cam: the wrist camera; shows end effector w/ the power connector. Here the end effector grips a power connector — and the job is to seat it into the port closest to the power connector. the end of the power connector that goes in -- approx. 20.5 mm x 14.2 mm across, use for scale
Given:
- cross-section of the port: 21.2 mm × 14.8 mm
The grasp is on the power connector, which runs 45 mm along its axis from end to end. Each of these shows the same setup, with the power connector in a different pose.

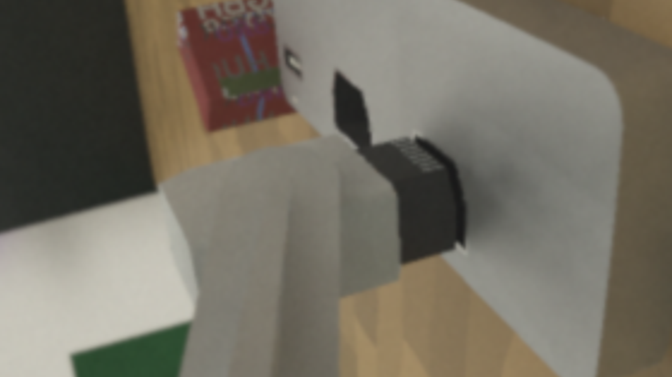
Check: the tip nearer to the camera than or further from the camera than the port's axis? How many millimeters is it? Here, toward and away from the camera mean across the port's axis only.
further, 0.3 mm

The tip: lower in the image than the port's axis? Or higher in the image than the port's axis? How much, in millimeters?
higher, 0.1 mm

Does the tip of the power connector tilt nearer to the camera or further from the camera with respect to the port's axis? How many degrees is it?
0°

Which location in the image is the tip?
[428, 187]

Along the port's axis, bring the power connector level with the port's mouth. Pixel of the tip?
[435, 186]

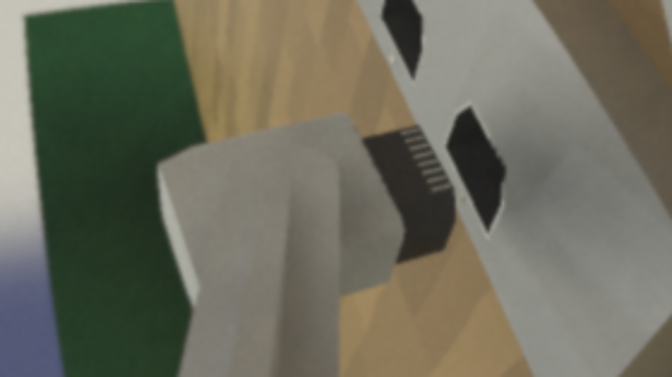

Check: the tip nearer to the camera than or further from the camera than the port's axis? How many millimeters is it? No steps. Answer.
further, 1.0 mm

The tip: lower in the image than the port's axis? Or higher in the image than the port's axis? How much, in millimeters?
lower, 1.9 mm

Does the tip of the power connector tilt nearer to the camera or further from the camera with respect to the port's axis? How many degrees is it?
further, 1°

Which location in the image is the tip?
[429, 181]

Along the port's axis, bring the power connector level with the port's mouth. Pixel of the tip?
[475, 174]

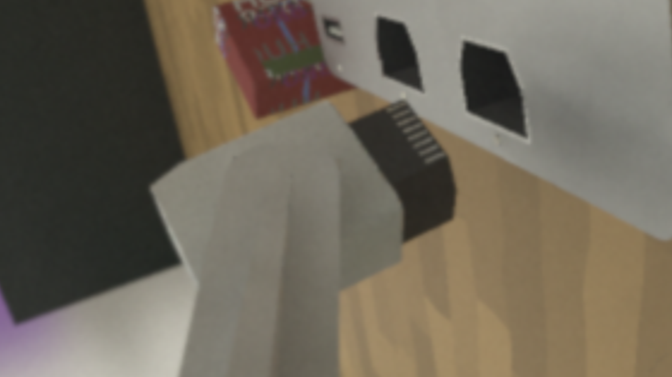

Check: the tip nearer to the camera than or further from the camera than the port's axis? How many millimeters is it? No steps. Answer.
further, 3.1 mm

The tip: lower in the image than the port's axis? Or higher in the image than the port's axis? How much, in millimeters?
lower, 7.5 mm

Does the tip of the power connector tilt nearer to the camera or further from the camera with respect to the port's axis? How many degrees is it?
nearer, 2°

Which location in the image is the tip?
[425, 152]

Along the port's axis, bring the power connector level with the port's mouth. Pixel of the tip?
[495, 128]

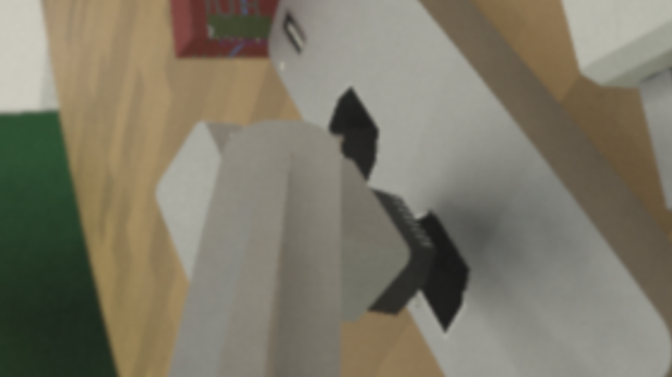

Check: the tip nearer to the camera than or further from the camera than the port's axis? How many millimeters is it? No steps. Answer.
further, 3.0 mm

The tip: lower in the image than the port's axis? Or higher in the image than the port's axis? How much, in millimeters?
higher, 4.0 mm

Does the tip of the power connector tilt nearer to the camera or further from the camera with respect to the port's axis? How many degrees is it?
further, 17°

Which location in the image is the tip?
[396, 249]

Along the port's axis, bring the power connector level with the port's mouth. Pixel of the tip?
[423, 246]

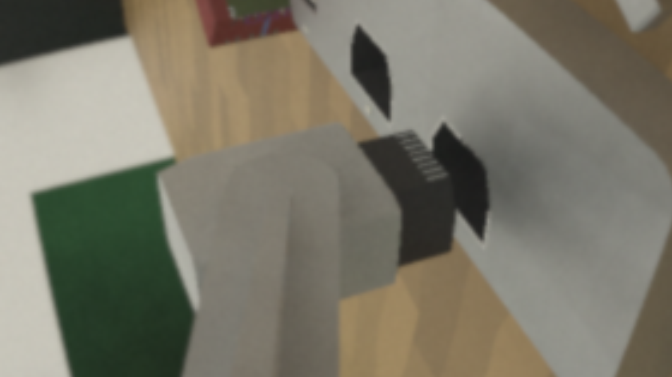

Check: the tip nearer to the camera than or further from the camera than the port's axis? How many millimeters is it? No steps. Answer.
0.0 mm

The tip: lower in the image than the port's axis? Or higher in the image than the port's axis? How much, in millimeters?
0.0 mm

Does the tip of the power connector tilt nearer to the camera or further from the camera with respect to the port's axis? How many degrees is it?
0°

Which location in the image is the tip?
[428, 184]

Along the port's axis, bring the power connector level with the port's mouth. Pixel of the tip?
[459, 176]

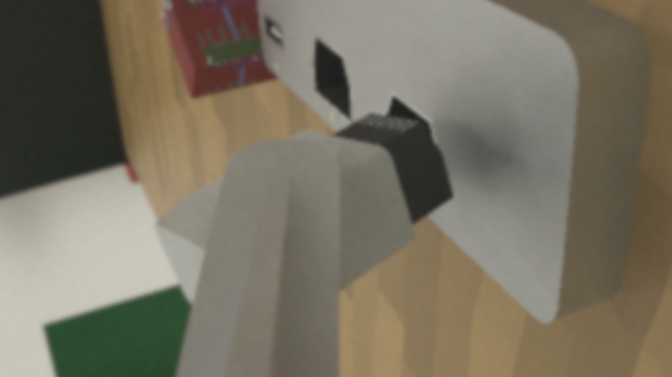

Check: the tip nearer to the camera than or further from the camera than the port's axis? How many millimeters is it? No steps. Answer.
nearer, 10.7 mm

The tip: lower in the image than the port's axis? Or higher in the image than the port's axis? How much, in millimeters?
lower, 1.5 mm

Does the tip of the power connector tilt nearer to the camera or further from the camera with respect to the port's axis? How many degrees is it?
further, 9°

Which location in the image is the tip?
[406, 152]

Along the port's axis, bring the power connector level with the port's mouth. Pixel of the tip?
[437, 144]
